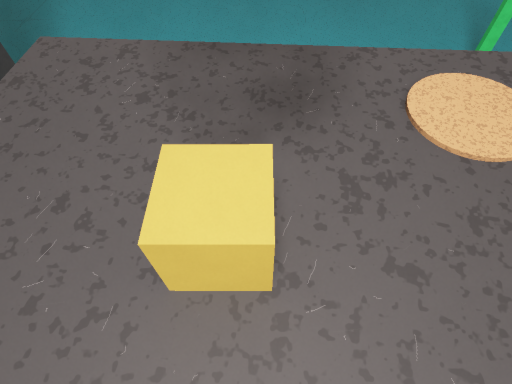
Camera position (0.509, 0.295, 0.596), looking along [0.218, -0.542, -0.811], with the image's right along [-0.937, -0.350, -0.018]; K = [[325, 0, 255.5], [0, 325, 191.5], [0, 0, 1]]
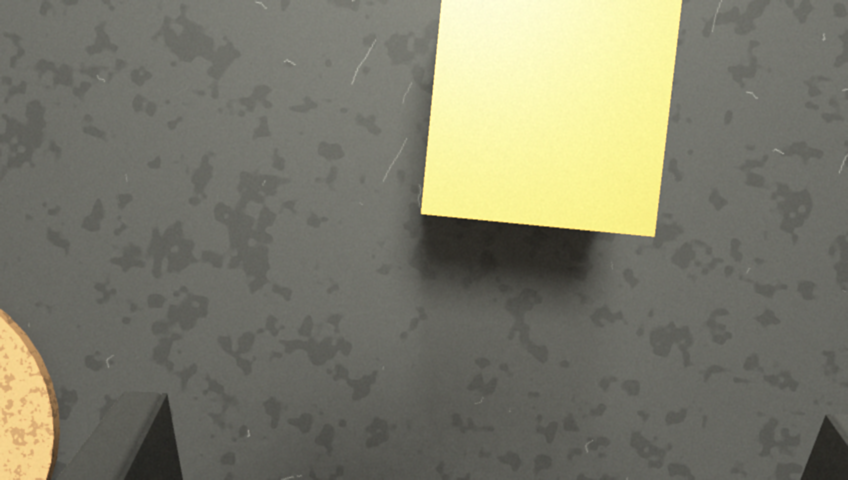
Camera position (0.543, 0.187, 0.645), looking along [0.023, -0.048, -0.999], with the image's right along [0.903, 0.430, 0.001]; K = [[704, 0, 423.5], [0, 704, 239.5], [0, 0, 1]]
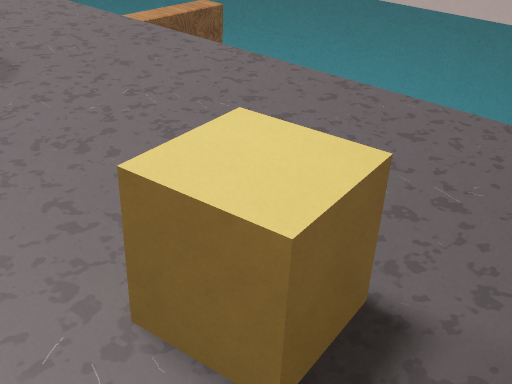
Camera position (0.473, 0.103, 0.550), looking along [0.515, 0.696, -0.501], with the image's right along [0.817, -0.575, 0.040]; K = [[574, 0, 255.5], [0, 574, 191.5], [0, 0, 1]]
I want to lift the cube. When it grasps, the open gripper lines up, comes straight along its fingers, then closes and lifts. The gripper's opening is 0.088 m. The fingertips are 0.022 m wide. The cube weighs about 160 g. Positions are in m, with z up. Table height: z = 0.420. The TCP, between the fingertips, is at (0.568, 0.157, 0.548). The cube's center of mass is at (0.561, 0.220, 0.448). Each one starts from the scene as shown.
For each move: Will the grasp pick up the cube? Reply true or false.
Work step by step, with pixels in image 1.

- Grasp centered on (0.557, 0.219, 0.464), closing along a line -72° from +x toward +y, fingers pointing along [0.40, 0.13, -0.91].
Open fingertips: (212, 293) and (232, 139)
Their height above the table: 0.044 m
Way in: clear.
The fingers overlap it by 0.018 m from their tips.
Width at the pads: 0.056 m
Once gripped, the pads press on it head-on.
Weight: about 160 g
Center of mass: (218, 220)
The pads can hold that.
Answer: true

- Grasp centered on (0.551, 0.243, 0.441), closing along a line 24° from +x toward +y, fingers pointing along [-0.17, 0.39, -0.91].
Open fingertips: (129, 276) and (305, 266)
Their height above the table: 0.021 m
Way in: clear.
The fingers overlap it by 0.044 m from their tips.
Width at the pads: 0.057 m
Once gripped, the pads press on it head-on.
Weight: about 160 g
Center of mass: (218, 220)
The pads can hold that.
Answer: true

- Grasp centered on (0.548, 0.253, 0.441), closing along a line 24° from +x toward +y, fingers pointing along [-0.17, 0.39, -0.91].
Open fingertips: (125, 295) and (307, 284)
Their height above the table: 0.021 m
Way in: clear.
The fingers overlap it by 0.044 m from their tips.
Width at the pads: 0.057 m
Once gripped, the pads press on it head-on.
Weight: about 160 g
Center of mass: (218, 220)
The pads can hold that.
Answer: true

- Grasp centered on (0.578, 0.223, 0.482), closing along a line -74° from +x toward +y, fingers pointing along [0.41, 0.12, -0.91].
Open fingertips: (144, 269) and (191, 111)
Their height above the table: 0.062 m
Way in: clear.
Between the pads: nothing. They close 0.001 m short of it.
Answer: false

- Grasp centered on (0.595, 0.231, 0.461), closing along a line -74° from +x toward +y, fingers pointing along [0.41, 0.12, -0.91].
Open fingertips: (116, 291) and (166, 141)
Their height above the table: 0.041 m
Way in: clear.
The fingers overlap it by 0.022 m from their tips.
Width at the pads: 0.056 m
Once gripped, the pads press on it head-on.
Weight: about 160 g
Center of mass: (218, 220)
The pads can hold that.
Answer: true

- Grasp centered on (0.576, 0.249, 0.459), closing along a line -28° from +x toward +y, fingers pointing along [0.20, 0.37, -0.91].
Open fingertips: (114, 191) and (217, 321)
Their height above the table: 0.039 m
Way in: clear.
The fingers overlap it by 0.024 m from their tips.
They meet a corner or a slope.
That's too steep for friction to hold.
Answer: false
